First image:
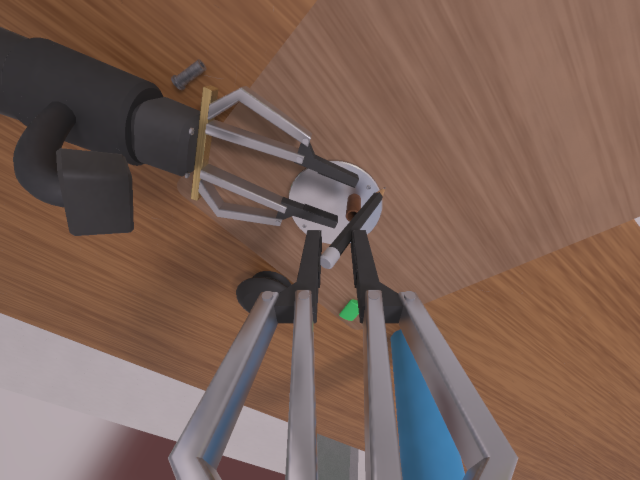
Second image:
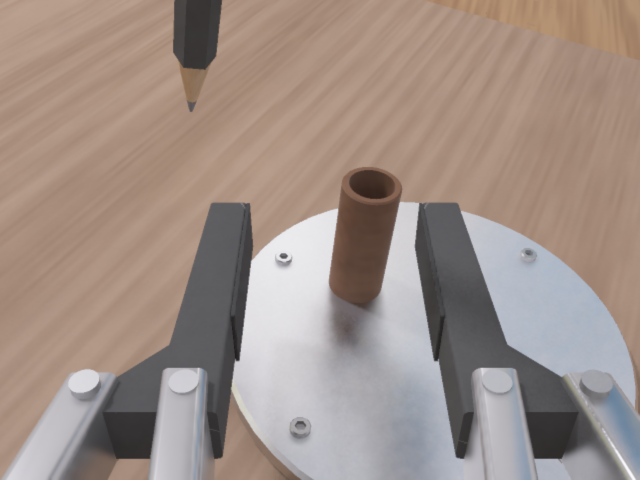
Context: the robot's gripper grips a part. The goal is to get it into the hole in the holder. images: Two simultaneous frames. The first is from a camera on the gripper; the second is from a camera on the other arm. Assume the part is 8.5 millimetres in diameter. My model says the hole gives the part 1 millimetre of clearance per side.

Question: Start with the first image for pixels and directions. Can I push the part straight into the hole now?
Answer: Not yet. Swing the part's tail end 20.5° right and 3.0° to the far side, pivoting on its leading end. Move the part 27.5 mm left and 32.3 mm to the far side. Then guide it straight in.
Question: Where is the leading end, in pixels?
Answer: (385, 187)
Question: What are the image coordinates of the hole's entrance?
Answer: (353, 216)
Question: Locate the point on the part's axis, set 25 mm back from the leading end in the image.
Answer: (374, 200)
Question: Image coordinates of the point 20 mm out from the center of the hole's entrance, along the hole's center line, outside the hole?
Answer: (352, 228)
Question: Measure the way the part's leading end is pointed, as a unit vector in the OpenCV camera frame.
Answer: [0.45, -0.54, 0.71]
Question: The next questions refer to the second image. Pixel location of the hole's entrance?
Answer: (372, 184)
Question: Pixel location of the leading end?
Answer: (191, 110)
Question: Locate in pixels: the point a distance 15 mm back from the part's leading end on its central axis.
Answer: (194, 65)
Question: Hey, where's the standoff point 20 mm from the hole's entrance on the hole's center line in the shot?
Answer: (385, 107)
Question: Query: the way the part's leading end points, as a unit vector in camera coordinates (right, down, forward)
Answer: [-0.20, 0.45, 0.87]
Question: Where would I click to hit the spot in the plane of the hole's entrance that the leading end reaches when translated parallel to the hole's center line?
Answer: (192, 147)
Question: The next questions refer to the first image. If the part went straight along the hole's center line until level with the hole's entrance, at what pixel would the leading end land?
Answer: (384, 182)
